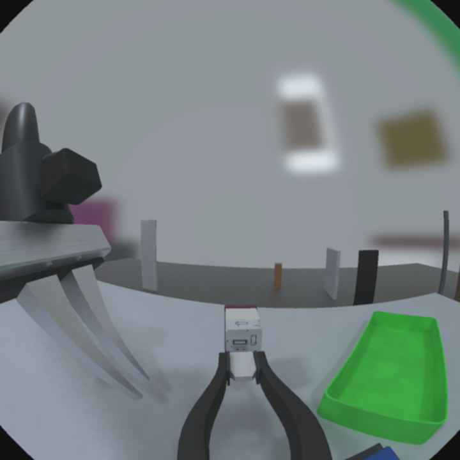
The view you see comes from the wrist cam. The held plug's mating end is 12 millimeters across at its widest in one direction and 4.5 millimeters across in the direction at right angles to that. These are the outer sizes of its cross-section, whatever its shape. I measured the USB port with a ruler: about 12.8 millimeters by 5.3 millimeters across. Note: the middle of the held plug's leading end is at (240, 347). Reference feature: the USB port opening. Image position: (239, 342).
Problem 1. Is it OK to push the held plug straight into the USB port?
No. Shift the held plug 2.0 mm toward the viewer. Then guide it straight in.
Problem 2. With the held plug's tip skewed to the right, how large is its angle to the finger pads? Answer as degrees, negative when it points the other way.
0
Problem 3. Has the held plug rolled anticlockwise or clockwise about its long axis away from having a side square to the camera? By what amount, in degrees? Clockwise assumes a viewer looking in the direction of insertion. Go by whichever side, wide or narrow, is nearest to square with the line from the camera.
clockwise, 6 degrees
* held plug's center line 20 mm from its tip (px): (241, 361)
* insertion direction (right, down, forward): [-0.02, 0.01, 1.00]
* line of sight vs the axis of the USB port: 34 degrees
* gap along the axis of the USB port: 6.3 mm
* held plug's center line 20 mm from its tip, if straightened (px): (241, 361)
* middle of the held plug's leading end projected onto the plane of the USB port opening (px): (239, 344)
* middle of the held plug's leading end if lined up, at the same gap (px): (240, 346)
